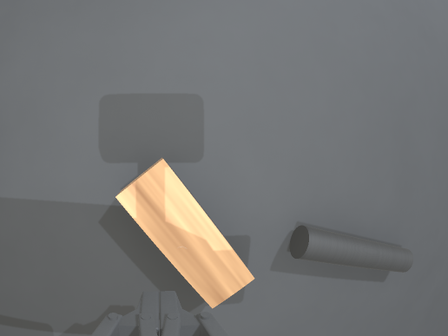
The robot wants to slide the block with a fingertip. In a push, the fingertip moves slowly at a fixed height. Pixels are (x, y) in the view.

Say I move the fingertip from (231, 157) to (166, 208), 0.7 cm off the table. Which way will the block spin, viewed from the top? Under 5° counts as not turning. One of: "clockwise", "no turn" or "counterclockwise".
counterclockwise
